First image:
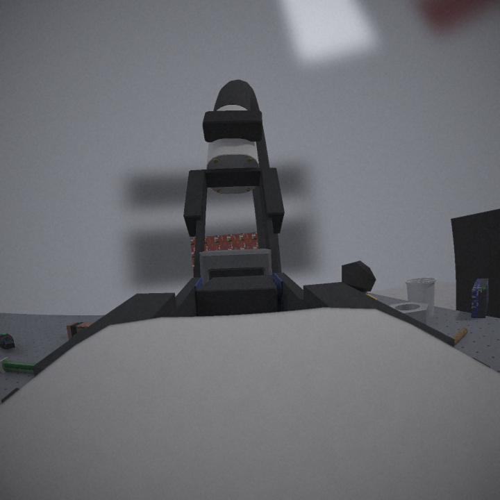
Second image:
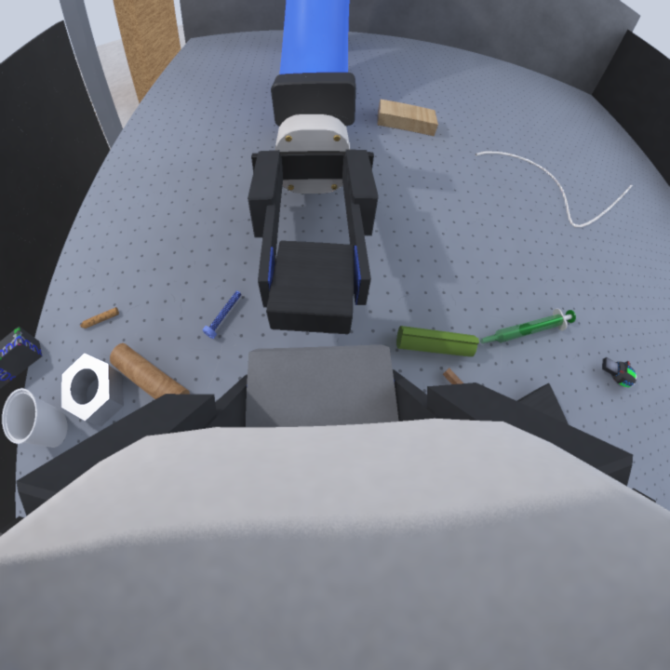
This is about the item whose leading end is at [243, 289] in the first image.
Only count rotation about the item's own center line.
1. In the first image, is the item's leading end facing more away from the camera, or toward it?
away
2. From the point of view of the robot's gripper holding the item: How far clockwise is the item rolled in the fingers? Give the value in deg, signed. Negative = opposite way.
0
